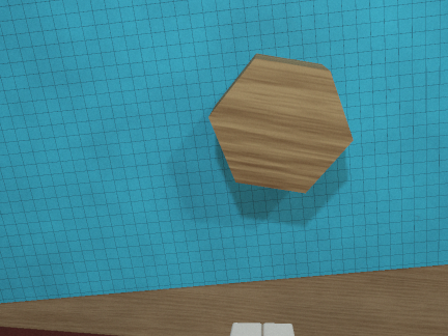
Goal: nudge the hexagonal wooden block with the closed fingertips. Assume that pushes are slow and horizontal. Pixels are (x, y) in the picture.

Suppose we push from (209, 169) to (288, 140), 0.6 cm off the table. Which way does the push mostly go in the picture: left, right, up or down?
right

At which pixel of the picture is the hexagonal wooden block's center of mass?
(280, 121)

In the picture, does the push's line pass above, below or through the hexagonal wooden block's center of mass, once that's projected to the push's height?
Below it

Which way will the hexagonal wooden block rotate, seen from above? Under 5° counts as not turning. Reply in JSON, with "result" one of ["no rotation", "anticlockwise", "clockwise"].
{"result": "anticlockwise"}
